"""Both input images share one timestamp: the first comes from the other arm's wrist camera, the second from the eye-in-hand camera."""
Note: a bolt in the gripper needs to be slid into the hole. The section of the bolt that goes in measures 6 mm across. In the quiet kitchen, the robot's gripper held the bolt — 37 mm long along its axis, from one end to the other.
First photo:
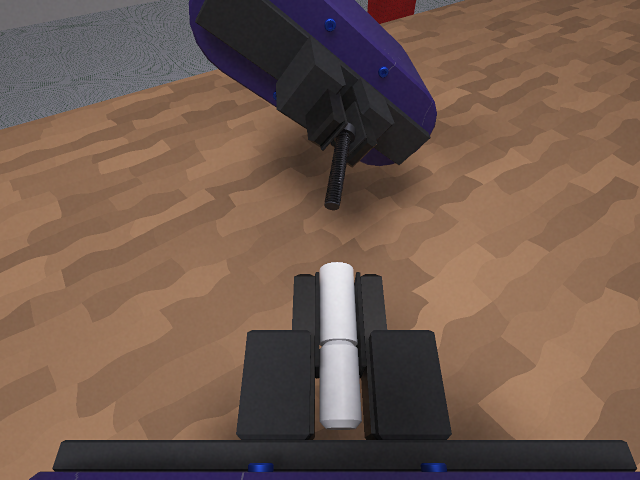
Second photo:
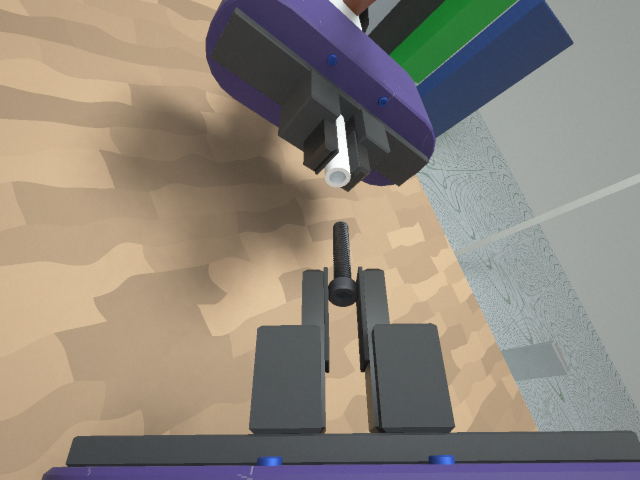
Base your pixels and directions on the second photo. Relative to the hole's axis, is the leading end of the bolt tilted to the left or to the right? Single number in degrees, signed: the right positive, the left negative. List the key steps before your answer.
Leading end at (340, 227)
30 mm back along its center line: (342, 281)
If it were straight, that would be at (345, 294)
The difference has a component of 2.1 px to the left
At about 3.11 px/mm, that's 2.1 / 3.11 = 0.7 mm
Its back end leans asin(0.7 / 30) = 1° that way, so its leading end points to the right
Answer: 1
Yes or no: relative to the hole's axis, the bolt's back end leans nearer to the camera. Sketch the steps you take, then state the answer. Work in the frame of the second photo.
If it were straight, the bolt would be seen about 47° from end-on
It's seen about 35° from end-on
Its back end leans 47 - 35 = 12° nearer to the camera, so its leading end points further from the camera
Answer: Yes
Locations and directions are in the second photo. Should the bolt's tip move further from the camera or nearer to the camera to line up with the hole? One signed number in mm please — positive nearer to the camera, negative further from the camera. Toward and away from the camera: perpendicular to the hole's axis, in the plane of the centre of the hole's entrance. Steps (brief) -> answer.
The second photo: leading end at (340, 227), hole at (337, 177)
The first photo: leading end at (331, 206), hole at (336, 270)
Let g be the gap along the axis, d the offset away from the second photo's camera, and s the offset to the right in the second photo
s ≈ -0.4 mm
In the second photo it looks 18.7 mm out along the axis: 0.63 g + 0.77 d = 18.7
In the first photo it looks 23.5 mm out along the axis: 0.89 g - 0.32 d + 0.34 s = 23.5
Solving: g = 27.3 mm, d = 2.0 mm
Answer: 2.0
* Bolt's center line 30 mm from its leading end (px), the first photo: (342, 142)
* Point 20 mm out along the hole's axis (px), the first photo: (335, 220)
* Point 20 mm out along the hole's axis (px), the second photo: (340, 210)
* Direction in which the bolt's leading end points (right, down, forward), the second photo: [0.02, -0.60, 0.80]
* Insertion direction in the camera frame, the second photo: [-0.02, -0.76, 0.65]
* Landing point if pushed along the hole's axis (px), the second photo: (337, 181)
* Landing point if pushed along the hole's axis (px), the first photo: (333, 272)
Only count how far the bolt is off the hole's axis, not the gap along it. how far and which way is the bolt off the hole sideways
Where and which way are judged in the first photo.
1.1 mm left
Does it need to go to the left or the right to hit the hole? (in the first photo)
right
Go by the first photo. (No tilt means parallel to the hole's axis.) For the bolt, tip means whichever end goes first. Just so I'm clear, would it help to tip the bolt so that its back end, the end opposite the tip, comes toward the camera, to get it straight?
No
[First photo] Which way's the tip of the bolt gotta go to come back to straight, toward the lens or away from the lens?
Toward
